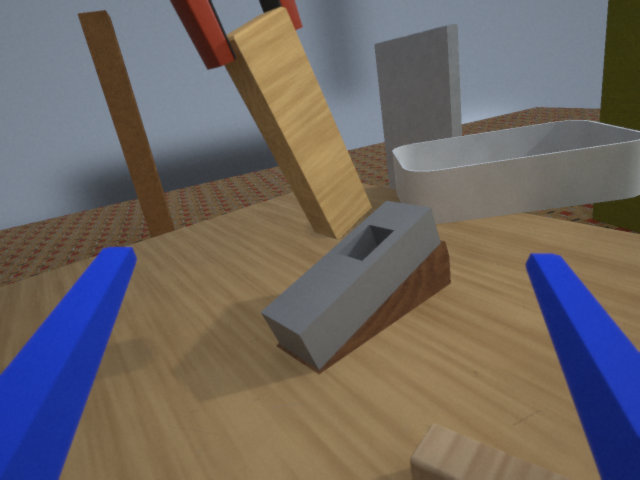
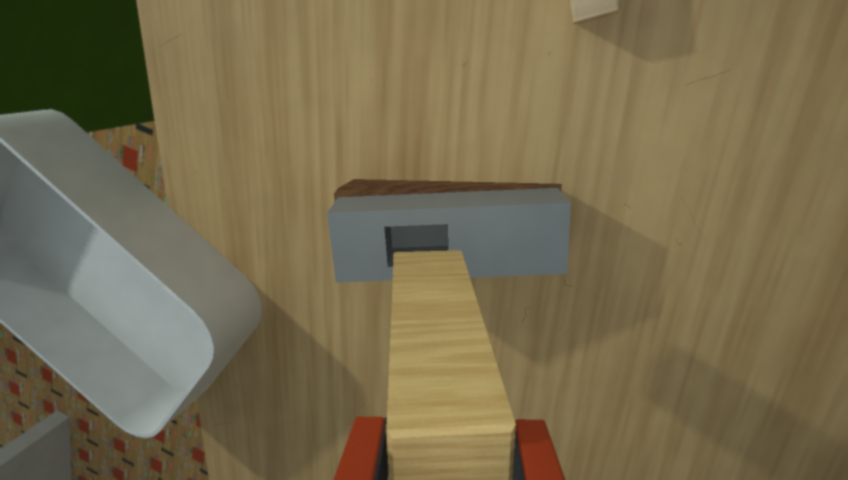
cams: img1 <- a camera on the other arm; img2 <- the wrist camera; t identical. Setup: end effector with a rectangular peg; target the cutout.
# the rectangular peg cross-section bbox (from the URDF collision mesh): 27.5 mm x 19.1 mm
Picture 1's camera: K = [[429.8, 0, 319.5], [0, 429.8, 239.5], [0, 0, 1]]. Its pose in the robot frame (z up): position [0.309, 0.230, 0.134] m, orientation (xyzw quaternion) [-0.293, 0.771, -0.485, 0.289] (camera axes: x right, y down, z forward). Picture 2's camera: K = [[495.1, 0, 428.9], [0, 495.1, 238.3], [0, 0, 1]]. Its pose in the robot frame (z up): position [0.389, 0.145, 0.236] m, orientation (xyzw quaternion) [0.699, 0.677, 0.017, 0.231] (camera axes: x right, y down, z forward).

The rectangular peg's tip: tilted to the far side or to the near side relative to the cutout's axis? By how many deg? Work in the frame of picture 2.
far side, 1 degree
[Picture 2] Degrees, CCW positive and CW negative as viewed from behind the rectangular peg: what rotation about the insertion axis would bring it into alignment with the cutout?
2°
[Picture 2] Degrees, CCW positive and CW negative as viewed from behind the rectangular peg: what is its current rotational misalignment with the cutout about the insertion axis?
-2°
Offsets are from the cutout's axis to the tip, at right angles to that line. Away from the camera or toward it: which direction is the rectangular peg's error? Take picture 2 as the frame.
Away from the camera.
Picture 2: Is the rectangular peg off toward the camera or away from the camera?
away from the camera
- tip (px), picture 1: [343, 221]
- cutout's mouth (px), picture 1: [365, 241]
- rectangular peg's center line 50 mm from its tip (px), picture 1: [304, 141]
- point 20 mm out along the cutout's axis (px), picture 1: [354, 212]
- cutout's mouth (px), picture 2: [417, 246]
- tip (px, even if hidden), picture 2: [427, 271]
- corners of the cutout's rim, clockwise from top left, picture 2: [384, 226], [447, 224], [449, 264], [387, 267]
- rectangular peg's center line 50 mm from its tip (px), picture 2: [435, 334]
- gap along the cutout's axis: 16.3 mm
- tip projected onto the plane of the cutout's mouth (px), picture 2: [428, 256]
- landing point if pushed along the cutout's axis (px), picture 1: [353, 245]
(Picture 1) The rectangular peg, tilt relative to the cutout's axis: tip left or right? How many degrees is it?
right, 3 degrees
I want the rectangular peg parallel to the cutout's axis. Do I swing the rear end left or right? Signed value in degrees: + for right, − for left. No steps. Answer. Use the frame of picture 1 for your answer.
+3
